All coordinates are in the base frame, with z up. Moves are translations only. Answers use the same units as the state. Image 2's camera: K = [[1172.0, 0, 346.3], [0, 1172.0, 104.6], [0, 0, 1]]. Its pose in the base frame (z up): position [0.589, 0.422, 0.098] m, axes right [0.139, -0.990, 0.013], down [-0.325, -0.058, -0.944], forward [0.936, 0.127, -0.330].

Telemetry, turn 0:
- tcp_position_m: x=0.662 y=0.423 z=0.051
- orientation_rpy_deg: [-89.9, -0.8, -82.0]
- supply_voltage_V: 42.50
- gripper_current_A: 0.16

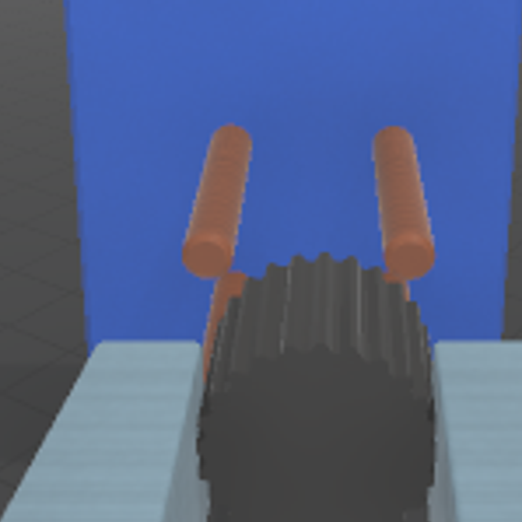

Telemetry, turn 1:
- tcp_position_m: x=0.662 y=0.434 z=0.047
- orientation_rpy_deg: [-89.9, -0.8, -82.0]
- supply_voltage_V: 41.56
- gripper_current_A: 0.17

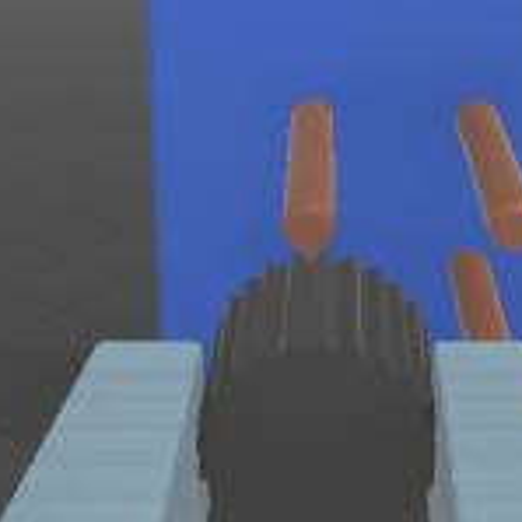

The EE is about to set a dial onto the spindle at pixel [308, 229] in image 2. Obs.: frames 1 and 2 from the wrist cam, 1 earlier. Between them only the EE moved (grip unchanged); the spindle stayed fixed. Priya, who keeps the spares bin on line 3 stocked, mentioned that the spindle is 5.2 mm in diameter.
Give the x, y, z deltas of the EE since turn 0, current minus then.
x=0.000 y=0.011 z=-0.004
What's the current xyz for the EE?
x=0.662 y=0.434 z=0.047
